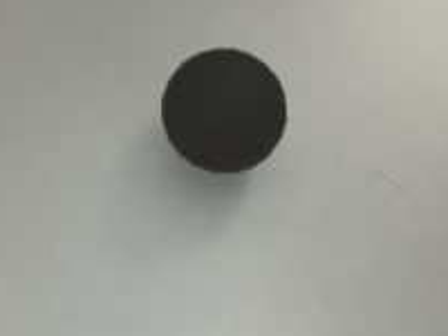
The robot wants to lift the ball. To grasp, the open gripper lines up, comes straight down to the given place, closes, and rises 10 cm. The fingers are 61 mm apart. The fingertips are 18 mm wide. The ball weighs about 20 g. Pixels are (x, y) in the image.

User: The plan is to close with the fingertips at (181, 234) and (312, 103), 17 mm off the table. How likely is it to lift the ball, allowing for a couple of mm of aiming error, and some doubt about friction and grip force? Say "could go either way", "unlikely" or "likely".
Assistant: could go either way
